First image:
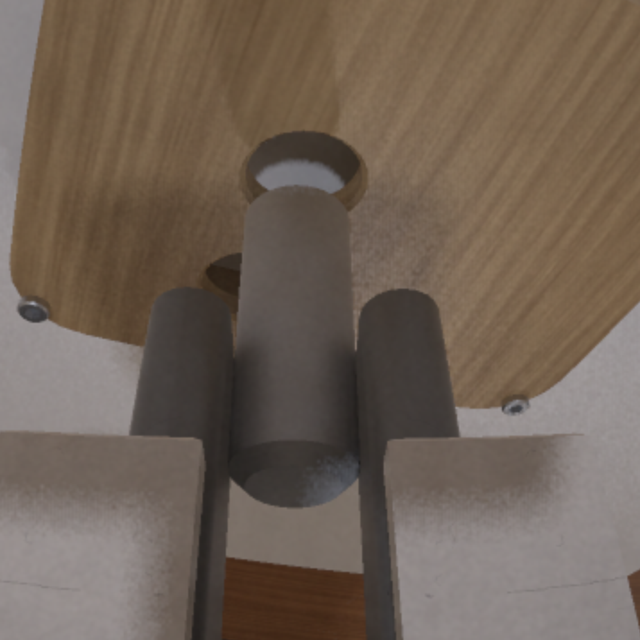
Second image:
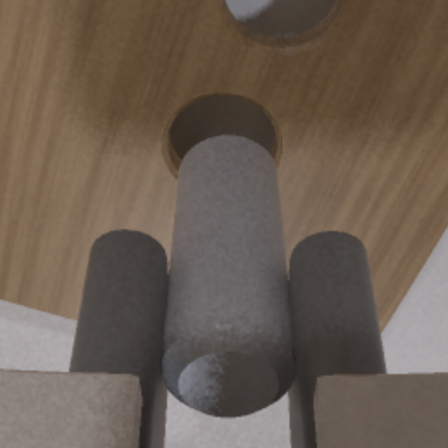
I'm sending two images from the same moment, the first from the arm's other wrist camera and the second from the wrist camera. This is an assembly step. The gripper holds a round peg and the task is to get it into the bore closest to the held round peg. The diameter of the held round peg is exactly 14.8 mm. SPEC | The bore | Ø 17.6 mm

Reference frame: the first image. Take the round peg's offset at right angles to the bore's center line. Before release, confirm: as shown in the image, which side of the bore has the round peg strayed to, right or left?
Left
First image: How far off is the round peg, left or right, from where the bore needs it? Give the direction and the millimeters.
1.0 mm left
